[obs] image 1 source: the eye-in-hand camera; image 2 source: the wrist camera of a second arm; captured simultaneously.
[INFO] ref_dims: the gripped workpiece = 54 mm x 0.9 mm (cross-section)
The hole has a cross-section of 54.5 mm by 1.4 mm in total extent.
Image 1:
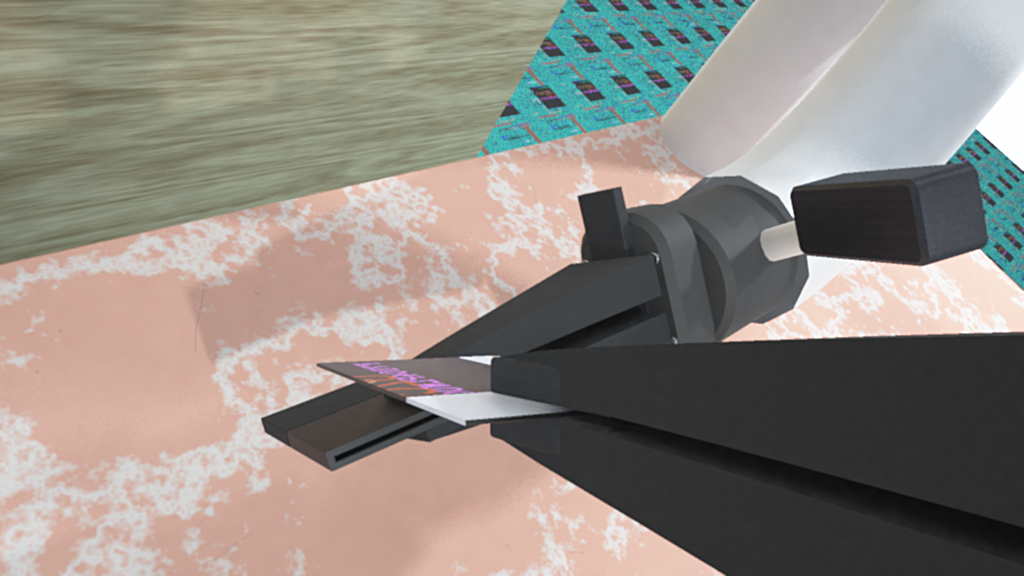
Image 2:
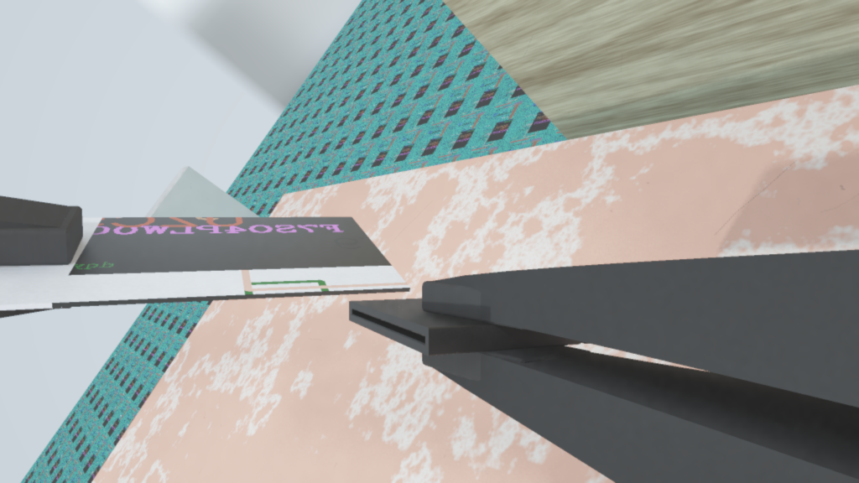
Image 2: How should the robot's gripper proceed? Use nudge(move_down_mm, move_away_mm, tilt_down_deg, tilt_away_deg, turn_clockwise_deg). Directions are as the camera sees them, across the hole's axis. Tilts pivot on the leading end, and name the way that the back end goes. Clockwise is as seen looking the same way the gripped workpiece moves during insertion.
nudge(17.8, 1.9, -1, -3, -17)
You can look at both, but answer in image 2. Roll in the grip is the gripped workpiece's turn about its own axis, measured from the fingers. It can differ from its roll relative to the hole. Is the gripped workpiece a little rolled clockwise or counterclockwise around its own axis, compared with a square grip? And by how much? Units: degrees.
0.0°
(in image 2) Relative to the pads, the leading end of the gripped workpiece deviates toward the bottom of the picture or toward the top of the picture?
up
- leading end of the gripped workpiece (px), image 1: (412, 360)
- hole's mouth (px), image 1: (425, 420)
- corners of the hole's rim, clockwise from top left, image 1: (338, 455), (499, 385), (501, 390), (339, 460)
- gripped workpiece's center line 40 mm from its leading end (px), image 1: (480, 378)
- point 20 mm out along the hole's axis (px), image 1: (459, 431)
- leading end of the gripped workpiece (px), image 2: (376, 248)
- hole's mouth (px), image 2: (381, 323)
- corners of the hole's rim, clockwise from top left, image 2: (351, 309), (422, 336), (422, 343), (351, 314)
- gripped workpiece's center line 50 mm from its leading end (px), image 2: (143, 252)
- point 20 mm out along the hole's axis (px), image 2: (296, 327)
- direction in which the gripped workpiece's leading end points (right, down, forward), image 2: [0.94, -0.02, 0.33]
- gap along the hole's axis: 1 mm
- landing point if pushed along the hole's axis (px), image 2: (382, 248)
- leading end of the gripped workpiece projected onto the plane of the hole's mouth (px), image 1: (410, 360)
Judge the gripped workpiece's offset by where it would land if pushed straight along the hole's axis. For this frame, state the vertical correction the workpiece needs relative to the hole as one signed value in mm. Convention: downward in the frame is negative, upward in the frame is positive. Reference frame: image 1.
-15 mm
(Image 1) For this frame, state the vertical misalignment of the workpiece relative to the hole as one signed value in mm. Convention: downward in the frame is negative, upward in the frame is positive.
+15 mm
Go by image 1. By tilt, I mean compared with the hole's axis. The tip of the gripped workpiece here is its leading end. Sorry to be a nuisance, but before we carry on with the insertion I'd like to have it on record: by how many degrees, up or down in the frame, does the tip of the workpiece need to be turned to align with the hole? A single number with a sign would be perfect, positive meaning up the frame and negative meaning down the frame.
-2.4°
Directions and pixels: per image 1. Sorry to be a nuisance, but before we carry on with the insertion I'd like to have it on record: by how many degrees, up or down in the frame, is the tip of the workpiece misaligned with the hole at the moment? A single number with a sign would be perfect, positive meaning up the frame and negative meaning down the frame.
+2.4°
